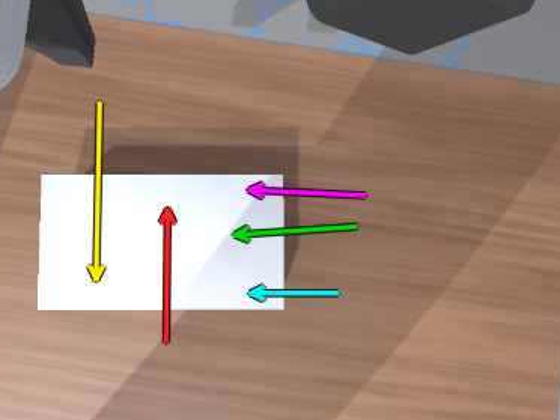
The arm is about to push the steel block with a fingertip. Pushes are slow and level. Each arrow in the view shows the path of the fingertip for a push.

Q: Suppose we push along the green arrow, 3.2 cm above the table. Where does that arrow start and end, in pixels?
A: From (355, 226) to (235, 234)

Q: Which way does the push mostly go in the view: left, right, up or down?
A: left

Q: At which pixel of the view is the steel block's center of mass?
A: (168, 241)

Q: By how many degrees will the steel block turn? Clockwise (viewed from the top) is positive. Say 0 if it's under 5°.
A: 0
